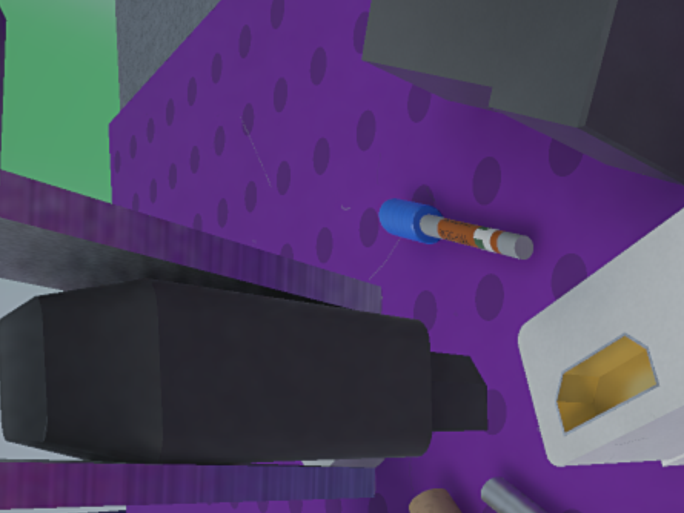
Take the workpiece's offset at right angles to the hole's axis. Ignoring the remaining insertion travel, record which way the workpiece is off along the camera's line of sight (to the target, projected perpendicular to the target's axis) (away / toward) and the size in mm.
Away, 2.2 mm
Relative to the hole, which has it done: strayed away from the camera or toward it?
away
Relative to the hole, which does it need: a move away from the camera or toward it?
toward
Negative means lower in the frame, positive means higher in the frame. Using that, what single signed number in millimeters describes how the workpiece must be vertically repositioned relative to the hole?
+3.8 mm
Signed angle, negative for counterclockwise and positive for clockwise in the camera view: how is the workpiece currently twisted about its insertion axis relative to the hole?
20°
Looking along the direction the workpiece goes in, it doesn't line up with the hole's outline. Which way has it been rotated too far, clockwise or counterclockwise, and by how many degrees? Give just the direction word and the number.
clockwise 20
